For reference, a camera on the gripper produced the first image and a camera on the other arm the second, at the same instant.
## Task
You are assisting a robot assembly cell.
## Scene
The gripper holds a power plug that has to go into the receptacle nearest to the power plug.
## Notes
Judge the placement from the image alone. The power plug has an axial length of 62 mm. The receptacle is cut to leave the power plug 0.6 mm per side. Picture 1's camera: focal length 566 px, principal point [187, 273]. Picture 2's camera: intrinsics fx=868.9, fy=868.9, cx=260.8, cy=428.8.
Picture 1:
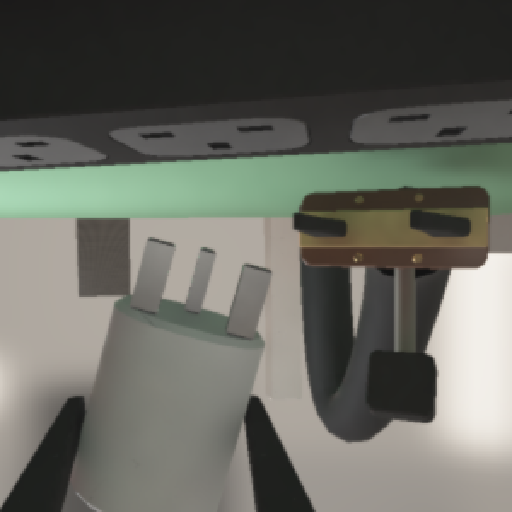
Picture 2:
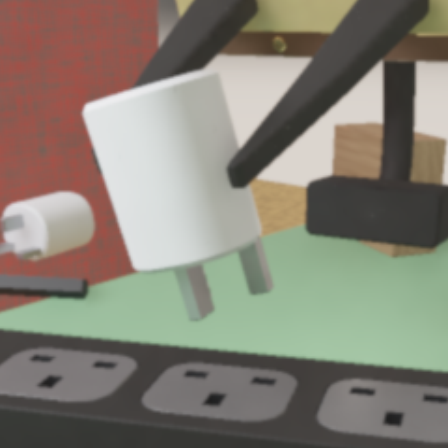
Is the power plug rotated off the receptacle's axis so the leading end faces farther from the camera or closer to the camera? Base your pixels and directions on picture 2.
Closer
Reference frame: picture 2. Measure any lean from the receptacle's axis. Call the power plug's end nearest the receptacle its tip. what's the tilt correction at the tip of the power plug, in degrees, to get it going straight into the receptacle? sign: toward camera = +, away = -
-4.9°
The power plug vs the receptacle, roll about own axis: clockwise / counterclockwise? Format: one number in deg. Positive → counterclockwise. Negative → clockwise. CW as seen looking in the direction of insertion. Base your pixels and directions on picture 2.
-13.6
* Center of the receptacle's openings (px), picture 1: [213, 140]
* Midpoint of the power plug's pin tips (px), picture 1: [209, 251]
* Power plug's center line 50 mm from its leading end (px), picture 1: [155, 446]
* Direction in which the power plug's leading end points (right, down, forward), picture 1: [0.26, -0.96, -0.10]
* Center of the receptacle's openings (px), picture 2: [221, 389]
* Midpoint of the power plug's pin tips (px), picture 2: [215, 307]
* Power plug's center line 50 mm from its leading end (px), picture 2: [163, 133]
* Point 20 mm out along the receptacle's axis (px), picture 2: [220, 327]
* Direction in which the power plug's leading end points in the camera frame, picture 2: [0.26, 0.89, 0.36]
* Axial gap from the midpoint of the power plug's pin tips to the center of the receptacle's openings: 26.0 mm
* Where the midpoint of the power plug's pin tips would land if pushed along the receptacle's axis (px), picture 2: [216, 389]
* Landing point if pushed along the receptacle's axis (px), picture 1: [207, 140]
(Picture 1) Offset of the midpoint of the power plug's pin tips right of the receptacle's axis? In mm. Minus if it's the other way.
-1.4
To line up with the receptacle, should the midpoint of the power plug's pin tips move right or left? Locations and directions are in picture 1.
Right
